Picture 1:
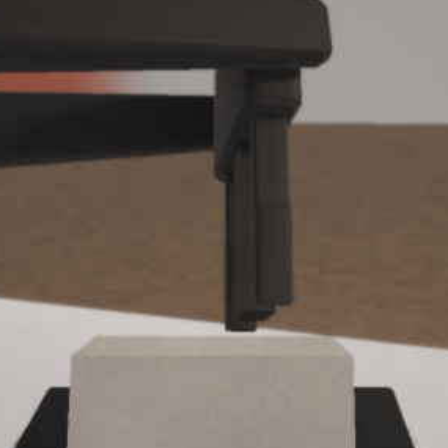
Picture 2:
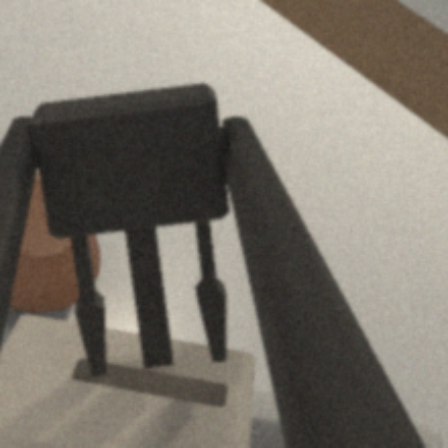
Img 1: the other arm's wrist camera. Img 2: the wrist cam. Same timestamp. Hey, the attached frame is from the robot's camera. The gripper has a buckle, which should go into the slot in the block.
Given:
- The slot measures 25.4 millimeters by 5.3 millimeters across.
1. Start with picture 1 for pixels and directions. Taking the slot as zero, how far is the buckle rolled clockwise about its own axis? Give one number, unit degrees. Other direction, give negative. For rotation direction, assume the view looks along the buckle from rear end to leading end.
-13

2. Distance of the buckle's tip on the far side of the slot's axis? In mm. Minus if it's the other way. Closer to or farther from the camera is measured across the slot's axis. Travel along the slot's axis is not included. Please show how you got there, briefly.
Picture 1: leading end at (255, 318), slot at (237, 336)
Picture 2: leading end at (158, 359), slot at (148, 381)
Let g be the gap along the axis, d the offset away from picture 1's camera, and s the offset to the right in picture 1
s ≈ 2.4 mm
In picture 1 it looks 2.5 mm out along the axis: 1.0 g - 0.01 d = 2.5
In picture 2 it looks 1.5 mm across the axis (right is positive): -0.99 d + 0.16 s = 1.5
Solving: g = 2.5 mm, d = -1.1 mm
Answer: -1.1

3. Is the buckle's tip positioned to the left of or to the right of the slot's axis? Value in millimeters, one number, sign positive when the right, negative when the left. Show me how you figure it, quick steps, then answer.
Leading end at (255, 318), slot at (237, 336)
Gap along the axis ≈ 2.5 mm
Pushed straight in, it lands at (255, 336)
Its miss has a component of 17.4 px to the right
Scale that way ≈ 7.38 px/mm
Offset = 17.4 / 7.38 = 2.4 mm
Answer: 2.4

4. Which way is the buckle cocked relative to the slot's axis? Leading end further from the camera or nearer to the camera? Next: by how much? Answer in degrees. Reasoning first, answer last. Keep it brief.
Leading end at (255, 318)
30 mm back along its center line: (252, 119)
If it were straight, that would be at (255, 107)
The difference has a component of 10.5 px further from the camera
At about 2.34 px/mm, that's 10.5 / 2.34 = 4.5 mm
Its rear end leans asin(4.5 / 30) = 9° that way, so its leading end points nearer to the camera
Answer: 9° nearer
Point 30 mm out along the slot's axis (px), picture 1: (238, 126)
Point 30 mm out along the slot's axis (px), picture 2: (153, 213)
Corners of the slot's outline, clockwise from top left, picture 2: (78, 357), (228, 384), (225, 408), (69, 379)
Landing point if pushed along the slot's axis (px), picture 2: (158, 372)

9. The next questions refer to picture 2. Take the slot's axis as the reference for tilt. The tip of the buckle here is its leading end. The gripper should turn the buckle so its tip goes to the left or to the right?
So the tip goes to the left.

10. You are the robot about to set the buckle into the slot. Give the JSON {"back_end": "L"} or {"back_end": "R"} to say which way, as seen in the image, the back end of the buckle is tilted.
{"back_end": "L"}
